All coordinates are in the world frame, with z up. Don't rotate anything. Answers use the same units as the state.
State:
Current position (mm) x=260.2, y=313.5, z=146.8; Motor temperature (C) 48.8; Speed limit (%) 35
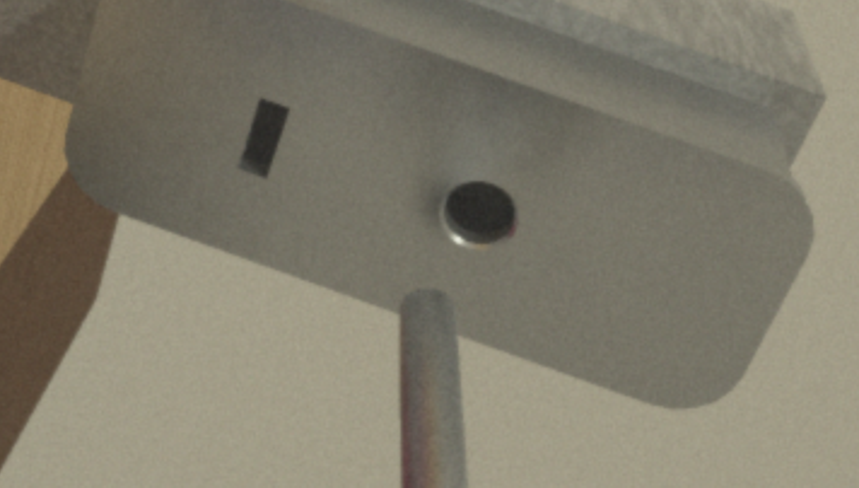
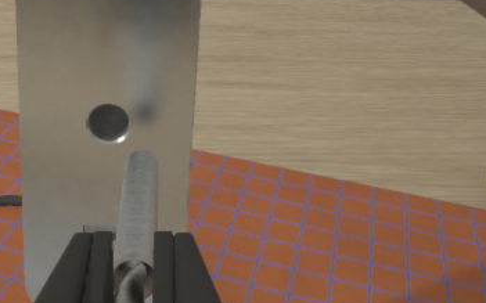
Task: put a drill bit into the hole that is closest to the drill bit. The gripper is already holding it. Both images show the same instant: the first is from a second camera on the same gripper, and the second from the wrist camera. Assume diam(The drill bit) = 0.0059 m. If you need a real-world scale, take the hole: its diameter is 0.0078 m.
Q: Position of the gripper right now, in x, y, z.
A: x=260.2, y=313.5, z=146.8
